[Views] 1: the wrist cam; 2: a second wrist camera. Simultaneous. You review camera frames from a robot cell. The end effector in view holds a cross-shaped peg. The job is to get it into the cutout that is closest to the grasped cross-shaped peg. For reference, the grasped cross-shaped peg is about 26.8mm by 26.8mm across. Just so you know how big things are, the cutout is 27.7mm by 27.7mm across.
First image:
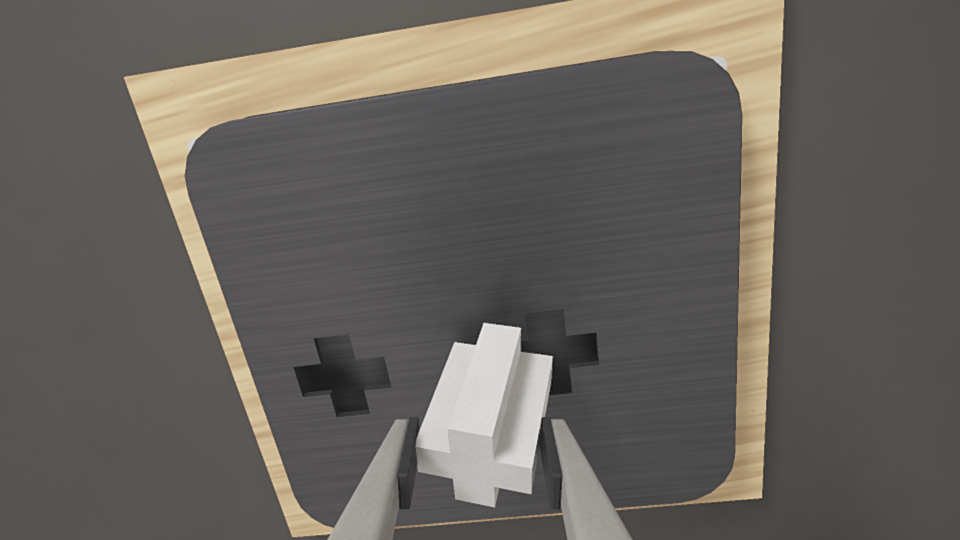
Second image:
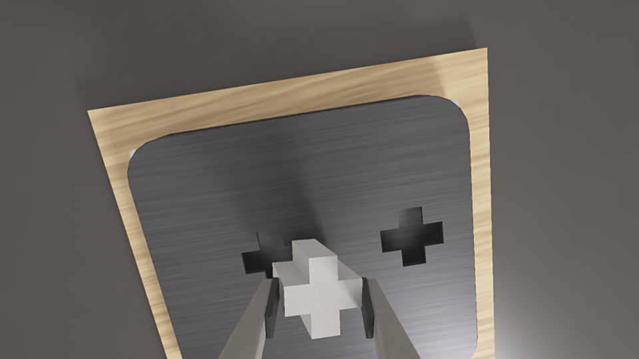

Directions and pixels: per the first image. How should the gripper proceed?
Swing the cross-shaped peg's rear end 12.7 deg right and 13.9 deg closer to the camera, pivoting on its leading end. Roll it 8.6 deg counterclockwise, as seen from its rear end. Move the cross-shaped peg 1.31 cm right and 0.32 cm farther from the camera. Then slide it straight in.
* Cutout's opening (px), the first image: [549, 354]
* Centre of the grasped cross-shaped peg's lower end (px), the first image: [502, 362]
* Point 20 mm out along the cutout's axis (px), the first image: [555, 394]
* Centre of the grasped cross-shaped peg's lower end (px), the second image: [304, 271]
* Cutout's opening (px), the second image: [274, 258]
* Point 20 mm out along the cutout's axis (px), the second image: [270, 283]
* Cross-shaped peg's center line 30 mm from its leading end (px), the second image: [321, 293]
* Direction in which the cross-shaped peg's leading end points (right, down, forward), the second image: [-0.23, 0.00, 0.97]
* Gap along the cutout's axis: 0.79 cm
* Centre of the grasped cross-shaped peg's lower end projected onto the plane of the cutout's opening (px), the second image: [304, 262]
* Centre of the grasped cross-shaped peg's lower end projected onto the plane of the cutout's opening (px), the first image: [502, 347]
